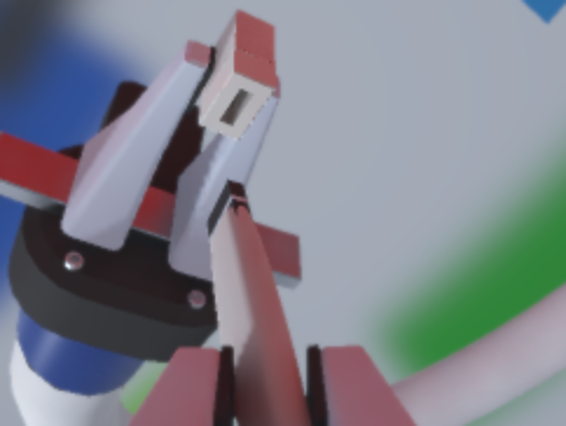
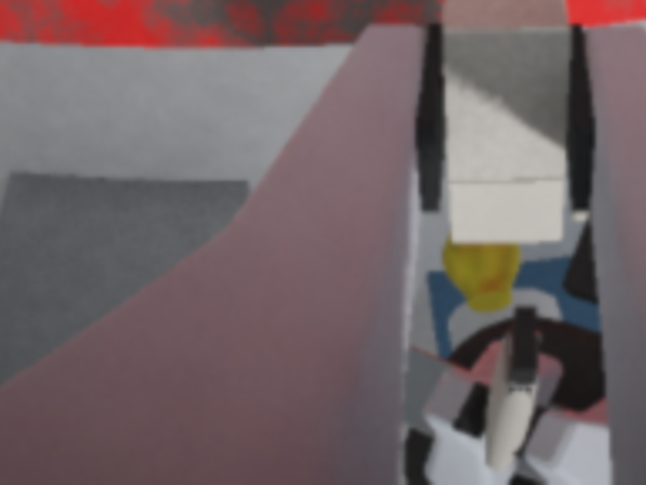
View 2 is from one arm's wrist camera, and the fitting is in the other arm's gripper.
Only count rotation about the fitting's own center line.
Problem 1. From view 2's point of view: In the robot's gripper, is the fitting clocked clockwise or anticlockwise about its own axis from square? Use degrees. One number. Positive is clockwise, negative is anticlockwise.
-26
